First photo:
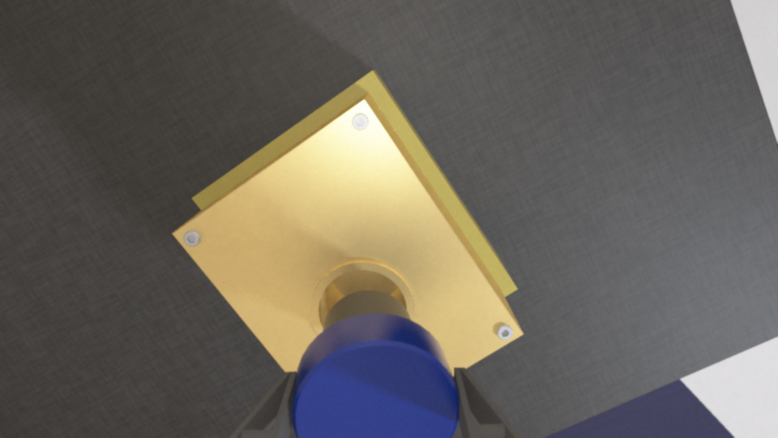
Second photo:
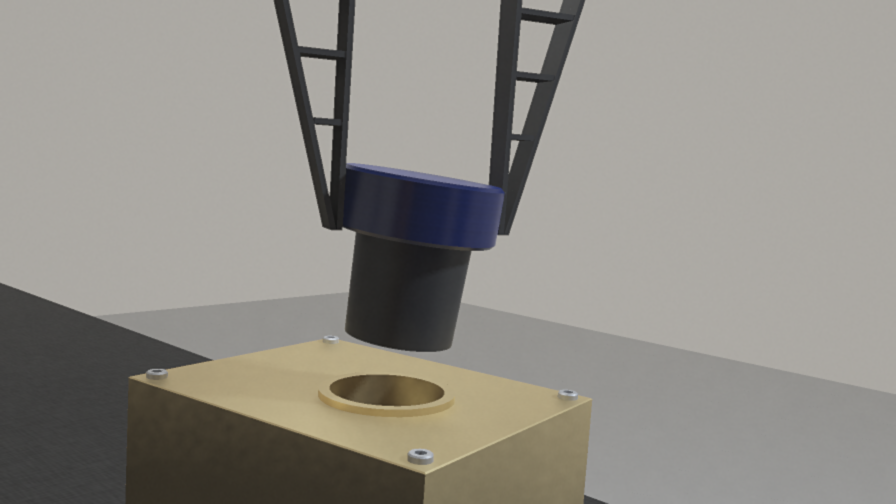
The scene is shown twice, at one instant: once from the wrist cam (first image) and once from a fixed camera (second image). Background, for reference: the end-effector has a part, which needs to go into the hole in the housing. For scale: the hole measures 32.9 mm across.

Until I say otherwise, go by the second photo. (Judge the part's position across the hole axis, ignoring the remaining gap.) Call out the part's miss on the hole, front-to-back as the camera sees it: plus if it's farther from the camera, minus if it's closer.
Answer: +1 mm

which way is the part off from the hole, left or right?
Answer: right

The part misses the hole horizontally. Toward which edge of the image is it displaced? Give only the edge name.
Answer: right

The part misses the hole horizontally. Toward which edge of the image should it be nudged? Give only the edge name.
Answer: left

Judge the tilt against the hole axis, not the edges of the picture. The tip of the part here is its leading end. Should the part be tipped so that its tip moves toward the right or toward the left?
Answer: Its tip should move toward the right.
